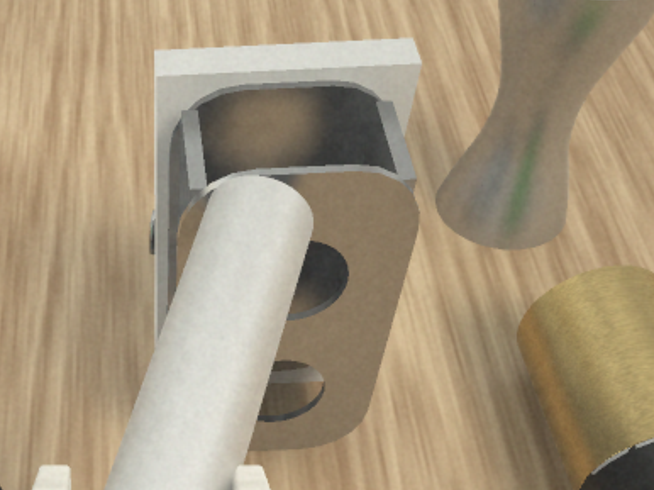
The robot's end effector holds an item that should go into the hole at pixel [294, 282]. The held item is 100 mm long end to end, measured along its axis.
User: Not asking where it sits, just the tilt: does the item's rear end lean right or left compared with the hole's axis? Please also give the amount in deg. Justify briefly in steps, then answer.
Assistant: Leading end at (260, 217)
30 mm back along its center line: (212, 361)
If it were straight, that would be at (282, 351)
The difference has a component of 71.2 px left
At about 6.72 px/mm, that's 71.2 / 6.72 = 10.6 mm
Its rear end leans asin(10.6 / 30) = 21° that way, so its leading end points right
Final answer: Left, 21°
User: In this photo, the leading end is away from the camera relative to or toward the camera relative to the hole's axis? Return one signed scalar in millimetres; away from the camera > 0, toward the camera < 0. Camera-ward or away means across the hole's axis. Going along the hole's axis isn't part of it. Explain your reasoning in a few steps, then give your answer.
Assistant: Leading end at (260, 217), hole at (294, 282)
Gap along the axis ≈ 4.7 mm
Pushed straight in, it lands at (257, 198)
Its miss has a component of 89.8 px toward the camera
Scale that way ≈ 4.32 px/mm
Offset = 89.8 / 4.32 = 20.8 mm
Final answer: -20.8
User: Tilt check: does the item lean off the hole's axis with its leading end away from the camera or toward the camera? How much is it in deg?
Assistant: Toward, 3°
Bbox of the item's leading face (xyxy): [208, 175, 313, 255]
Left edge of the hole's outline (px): (241, 293)
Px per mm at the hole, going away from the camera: 3.9
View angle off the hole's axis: 44°
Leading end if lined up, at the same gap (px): (297, 300)
